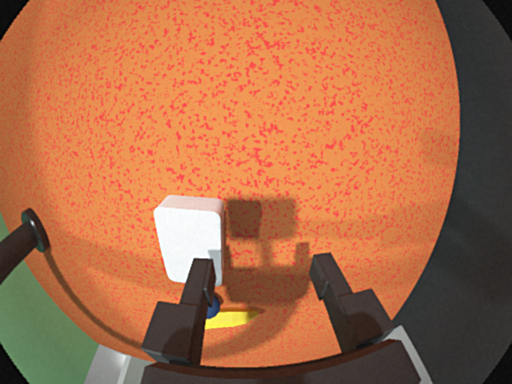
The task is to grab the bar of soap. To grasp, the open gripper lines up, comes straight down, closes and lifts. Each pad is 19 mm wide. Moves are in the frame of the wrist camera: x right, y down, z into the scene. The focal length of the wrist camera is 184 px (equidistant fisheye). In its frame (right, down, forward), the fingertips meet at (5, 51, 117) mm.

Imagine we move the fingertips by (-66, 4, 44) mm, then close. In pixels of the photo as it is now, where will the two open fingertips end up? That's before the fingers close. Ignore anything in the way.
(161, 248) and (226, 251)

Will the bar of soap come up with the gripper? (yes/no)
yes

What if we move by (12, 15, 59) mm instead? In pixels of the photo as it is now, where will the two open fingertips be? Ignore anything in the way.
(240, 258) and (305, 255)

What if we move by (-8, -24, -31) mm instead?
(184, 247) and (315, 244)

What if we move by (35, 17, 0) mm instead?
(266, 290) and (350, 279)

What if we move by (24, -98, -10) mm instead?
(249, 115) and (347, 121)
